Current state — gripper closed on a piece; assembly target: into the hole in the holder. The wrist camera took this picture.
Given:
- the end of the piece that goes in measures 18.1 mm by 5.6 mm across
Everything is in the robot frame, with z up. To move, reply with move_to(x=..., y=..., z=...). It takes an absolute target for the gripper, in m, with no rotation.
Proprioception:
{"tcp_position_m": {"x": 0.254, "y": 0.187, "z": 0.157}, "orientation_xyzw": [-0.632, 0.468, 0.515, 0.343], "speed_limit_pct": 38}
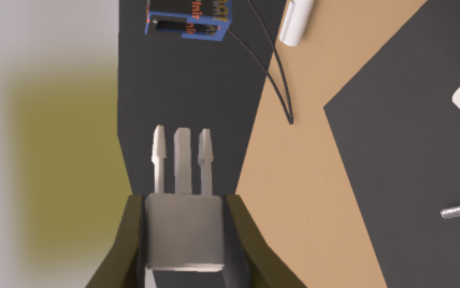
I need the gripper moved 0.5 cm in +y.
move_to(x=0.254, y=0.192, z=0.157)
